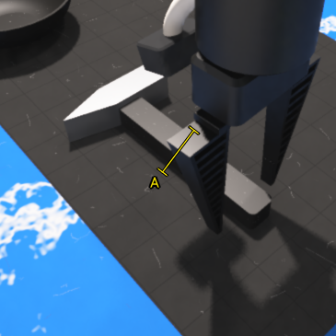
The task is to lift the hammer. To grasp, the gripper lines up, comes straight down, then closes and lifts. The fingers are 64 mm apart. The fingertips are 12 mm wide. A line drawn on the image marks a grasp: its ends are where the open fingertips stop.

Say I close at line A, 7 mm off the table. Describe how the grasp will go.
It swings in the fingers, since they grip too far from its center of mass.
